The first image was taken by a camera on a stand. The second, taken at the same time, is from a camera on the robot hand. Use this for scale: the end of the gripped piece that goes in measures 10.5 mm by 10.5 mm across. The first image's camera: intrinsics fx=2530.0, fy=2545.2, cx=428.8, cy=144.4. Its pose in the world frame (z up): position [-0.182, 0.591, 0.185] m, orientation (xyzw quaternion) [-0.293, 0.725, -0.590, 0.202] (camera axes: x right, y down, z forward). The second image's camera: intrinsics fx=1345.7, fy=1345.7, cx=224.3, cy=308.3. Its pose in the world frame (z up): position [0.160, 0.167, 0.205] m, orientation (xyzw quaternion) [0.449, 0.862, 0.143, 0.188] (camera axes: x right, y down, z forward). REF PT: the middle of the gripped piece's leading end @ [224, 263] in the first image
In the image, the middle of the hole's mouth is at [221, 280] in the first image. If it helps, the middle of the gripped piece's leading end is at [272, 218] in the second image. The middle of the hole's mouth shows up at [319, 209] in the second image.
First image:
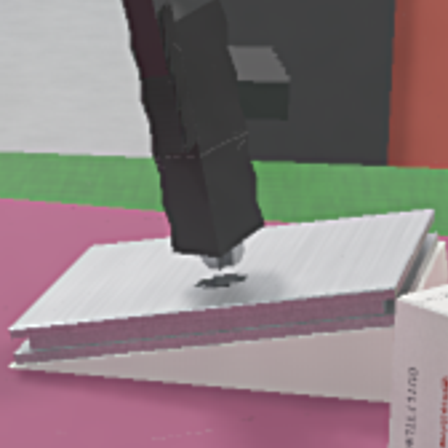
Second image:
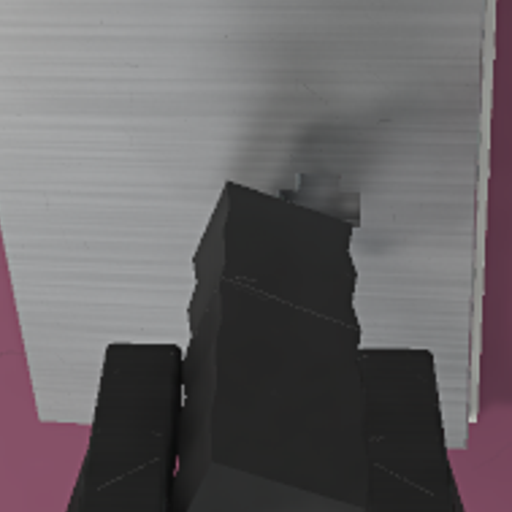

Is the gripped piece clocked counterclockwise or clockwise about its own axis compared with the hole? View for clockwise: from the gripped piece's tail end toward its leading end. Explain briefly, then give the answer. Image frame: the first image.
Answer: Across its leading end, its midline runs from [211, 262] to [236, 264]
Matched to the hole, that would run from [208, 265] to [239, 261]
So it's rolled about 25° clockwise
So: Clockwise
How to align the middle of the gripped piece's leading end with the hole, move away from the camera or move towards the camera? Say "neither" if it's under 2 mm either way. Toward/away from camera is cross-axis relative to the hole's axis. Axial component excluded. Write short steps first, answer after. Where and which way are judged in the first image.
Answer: The first image: leading end at [224, 263], hole at [221, 280]
The second image: leading end at [272, 218], hole at [319, 209]
Let g be the gap along the axis, d the offset away from the first image's camera, and s the offset to the right in the first image
s ≈ 1.4 mm
In the first image it looks 4.0 mm out along the axis: 0.97 g + 0.24 d = 4.0
In the second image it looks -6.5 mm across the axis (right is positive): -0.89 d - 0.46 s = -6.5
Solving: g = 2.5 mm, d = 6.6 mm
So: Towards
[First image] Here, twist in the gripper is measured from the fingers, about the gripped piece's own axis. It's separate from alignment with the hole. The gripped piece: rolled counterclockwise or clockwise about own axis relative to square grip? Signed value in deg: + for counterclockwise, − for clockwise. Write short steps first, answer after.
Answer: Across its leading end, its midline runs from [211, 262] to [236, 264]
Square in the fingers, that would run from [209, 264] to [239, 262]
So it's rolled about 21° clockwise
So: -21
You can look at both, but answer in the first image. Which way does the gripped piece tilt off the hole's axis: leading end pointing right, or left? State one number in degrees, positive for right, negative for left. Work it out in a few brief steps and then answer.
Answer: Leading end at [224, 263]
50 mm back along its center line: [185, 66]
If it were straight, that would be at [191, 58]
The difference has a component of 7.2 px left
At about 4.28 px/mm, that's 7.2 / 4.28 = 1.7 mm
Its tail end leans asin(1.7 / 50) = 2° that way, so its leading end points right
So: 2
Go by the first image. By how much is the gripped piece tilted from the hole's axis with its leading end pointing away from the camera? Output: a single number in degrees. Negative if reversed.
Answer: 8
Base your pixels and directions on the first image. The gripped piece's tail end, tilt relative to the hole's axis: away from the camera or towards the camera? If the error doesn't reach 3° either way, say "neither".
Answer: Towards
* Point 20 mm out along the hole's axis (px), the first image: [207, 199]
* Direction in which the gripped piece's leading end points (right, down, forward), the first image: [0.15, 0.93, 0.34]
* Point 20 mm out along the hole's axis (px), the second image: [300, 286]
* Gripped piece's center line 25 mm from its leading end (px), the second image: [270, 317]
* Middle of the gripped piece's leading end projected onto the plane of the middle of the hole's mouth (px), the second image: [275, 209]
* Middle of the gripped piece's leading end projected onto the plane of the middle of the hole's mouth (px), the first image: [225, 273]
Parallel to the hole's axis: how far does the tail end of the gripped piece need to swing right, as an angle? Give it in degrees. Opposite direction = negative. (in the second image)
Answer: -8
